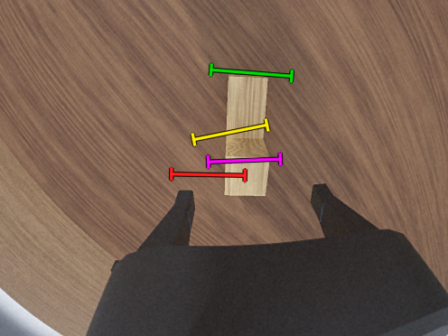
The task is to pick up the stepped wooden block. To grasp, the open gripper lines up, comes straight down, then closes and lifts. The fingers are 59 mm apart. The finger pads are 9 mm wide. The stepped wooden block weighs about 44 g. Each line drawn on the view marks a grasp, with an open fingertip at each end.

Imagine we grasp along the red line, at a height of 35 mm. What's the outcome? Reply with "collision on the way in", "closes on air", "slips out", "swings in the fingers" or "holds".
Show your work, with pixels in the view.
Open fingertips: (171, 174) and (244, 175)
Way in: a finger hits the stepped wooden block at (255, 191).
Answer: collision on the way in
